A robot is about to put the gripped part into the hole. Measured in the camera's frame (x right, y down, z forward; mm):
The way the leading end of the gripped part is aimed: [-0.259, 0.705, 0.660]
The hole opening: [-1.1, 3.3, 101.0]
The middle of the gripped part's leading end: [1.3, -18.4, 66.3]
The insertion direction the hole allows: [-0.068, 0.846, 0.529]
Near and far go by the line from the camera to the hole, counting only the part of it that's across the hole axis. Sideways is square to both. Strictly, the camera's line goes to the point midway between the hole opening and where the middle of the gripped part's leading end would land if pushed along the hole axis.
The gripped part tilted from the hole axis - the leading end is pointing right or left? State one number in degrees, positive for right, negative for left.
-11.6
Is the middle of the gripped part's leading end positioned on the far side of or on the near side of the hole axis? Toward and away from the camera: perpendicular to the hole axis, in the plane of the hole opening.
near side
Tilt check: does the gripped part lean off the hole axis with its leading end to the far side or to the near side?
far side
